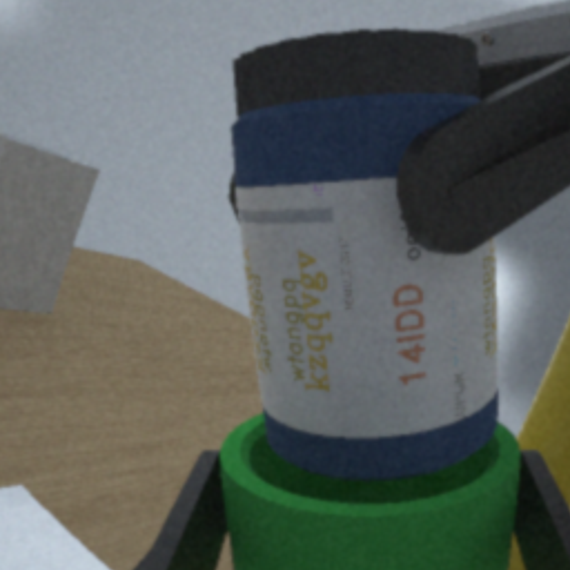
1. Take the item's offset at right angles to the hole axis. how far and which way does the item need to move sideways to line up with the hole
3 mm left
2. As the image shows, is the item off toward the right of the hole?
Yes
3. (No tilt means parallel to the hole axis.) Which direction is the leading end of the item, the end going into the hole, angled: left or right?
right
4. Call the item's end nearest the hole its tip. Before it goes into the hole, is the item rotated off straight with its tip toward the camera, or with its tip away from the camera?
It's rotated with its tip away from the camera.
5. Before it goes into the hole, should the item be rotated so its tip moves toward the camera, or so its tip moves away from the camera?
It should be rotated so its tip moves toward the camera.
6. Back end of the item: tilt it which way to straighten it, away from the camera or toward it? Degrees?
Away from the camera, 4°
